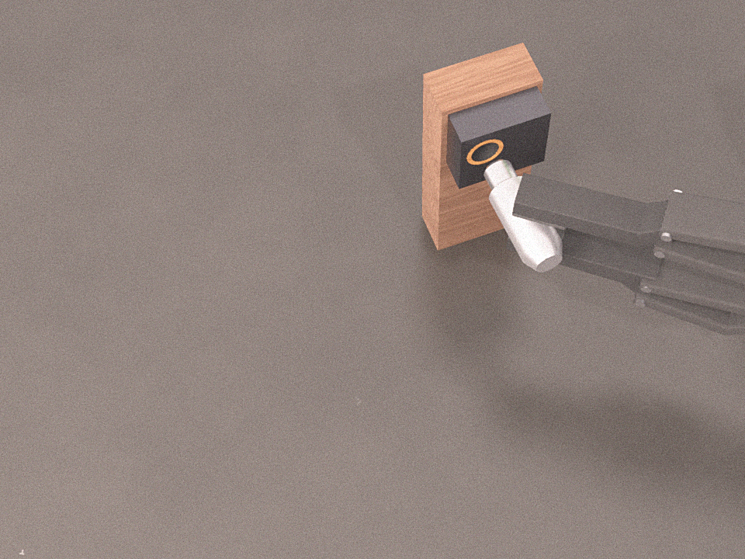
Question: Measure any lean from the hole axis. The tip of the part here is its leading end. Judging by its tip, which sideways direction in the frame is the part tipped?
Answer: Left
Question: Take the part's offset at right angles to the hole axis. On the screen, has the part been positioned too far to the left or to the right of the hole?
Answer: It has been positioned too far to the right.
